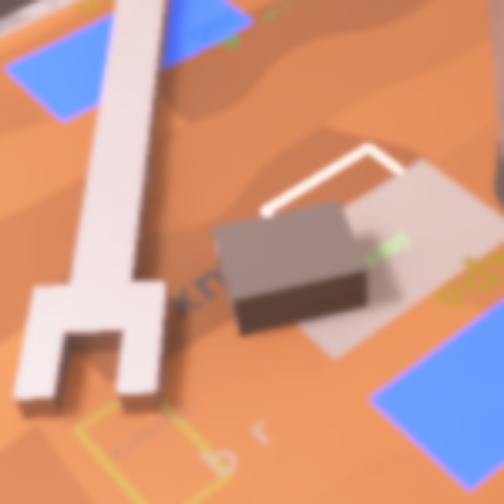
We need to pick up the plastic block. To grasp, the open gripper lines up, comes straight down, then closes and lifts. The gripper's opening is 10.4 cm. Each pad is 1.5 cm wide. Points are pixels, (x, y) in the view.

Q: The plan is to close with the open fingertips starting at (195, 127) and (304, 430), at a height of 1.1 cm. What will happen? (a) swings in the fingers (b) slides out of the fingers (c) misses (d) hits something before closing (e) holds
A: e
